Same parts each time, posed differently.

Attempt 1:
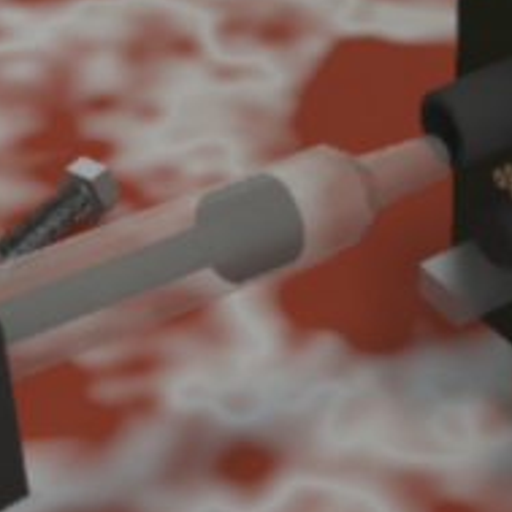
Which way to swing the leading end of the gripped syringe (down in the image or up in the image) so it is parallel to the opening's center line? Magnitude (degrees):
3° up
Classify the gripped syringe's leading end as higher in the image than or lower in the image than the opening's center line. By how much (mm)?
1.9 mm lower
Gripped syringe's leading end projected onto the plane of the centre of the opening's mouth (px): (449, 150)

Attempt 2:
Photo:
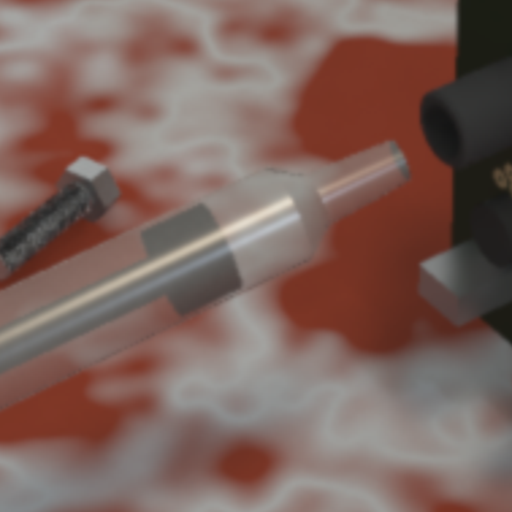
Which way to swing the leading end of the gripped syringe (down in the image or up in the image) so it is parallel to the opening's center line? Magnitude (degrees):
1° down
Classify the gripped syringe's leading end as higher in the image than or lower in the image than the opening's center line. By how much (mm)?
0.9 mm lower
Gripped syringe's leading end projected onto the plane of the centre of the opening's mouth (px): (450, 138)

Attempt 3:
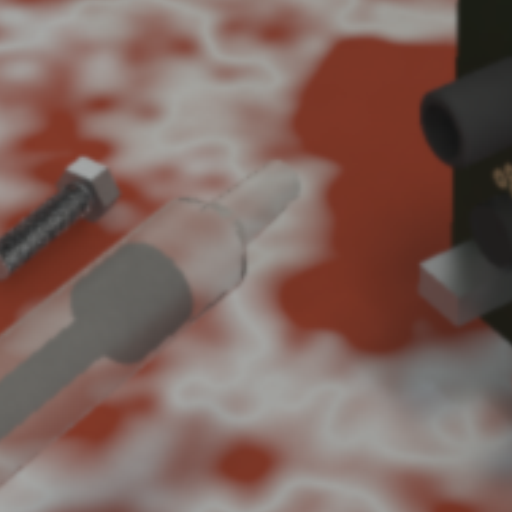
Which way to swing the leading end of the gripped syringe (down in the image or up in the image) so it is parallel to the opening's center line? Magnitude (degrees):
12° down
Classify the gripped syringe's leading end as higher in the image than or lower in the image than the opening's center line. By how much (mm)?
1.9 mm higher
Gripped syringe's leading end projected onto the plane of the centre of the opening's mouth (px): (443, 108)

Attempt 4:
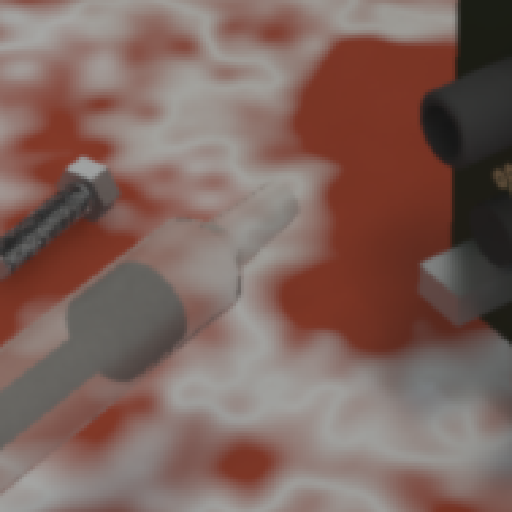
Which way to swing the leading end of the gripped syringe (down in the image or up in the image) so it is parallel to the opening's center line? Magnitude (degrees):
11° down
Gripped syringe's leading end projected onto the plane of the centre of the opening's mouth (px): (434, 132)

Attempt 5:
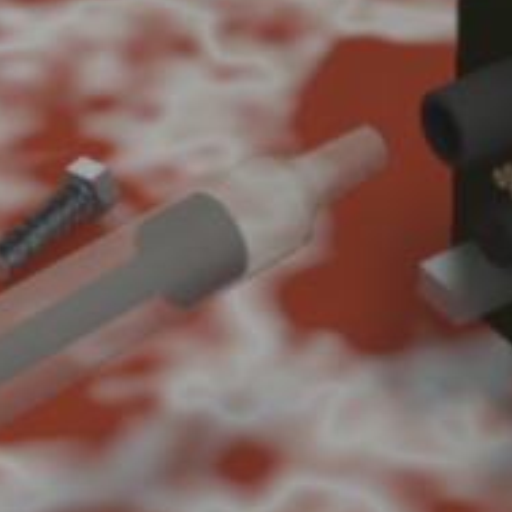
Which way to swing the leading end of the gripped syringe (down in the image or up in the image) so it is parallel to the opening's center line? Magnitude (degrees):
5° down
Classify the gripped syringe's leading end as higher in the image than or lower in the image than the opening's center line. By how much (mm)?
1.4 mm higher
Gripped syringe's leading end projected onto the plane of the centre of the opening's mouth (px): (442, 115)

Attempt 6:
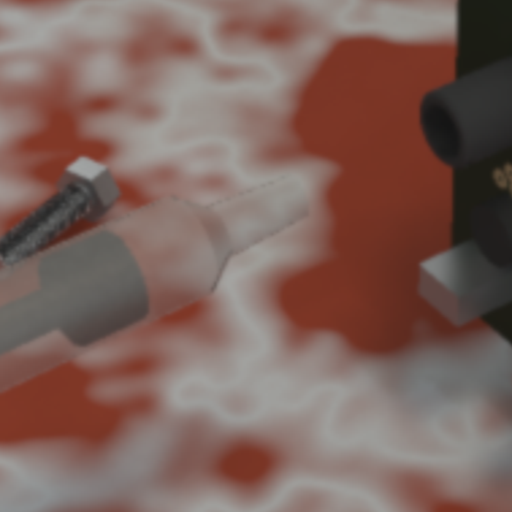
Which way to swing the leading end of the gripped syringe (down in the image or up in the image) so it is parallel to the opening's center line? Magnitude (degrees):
0°
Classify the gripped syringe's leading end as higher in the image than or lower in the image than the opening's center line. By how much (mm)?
0.0 mm
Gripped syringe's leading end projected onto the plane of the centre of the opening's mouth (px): (441, 131)

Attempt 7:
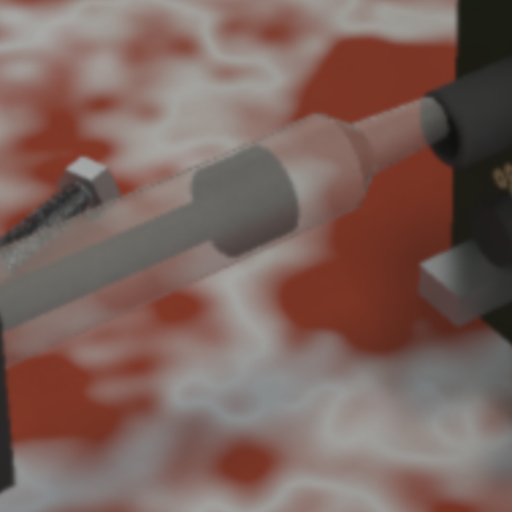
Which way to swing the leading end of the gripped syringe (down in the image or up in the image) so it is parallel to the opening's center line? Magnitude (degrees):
0°
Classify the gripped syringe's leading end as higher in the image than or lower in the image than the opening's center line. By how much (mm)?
1.5 mm higher
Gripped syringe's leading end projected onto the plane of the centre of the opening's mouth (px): (436, 116)

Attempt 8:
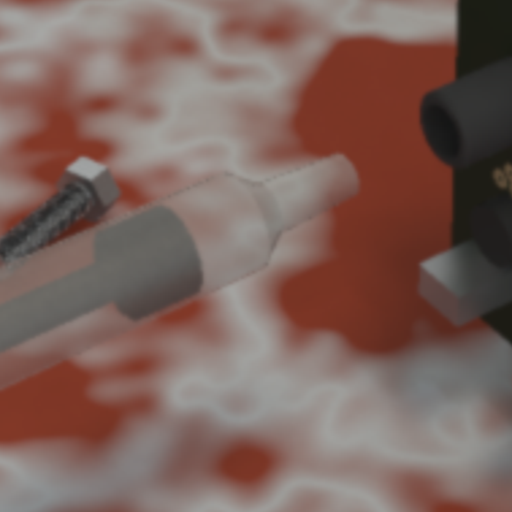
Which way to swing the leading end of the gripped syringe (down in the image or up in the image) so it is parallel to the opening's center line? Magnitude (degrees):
0°
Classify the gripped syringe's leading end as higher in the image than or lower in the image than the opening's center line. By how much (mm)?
0.0 mm
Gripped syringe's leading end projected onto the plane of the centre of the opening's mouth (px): (442, 131)
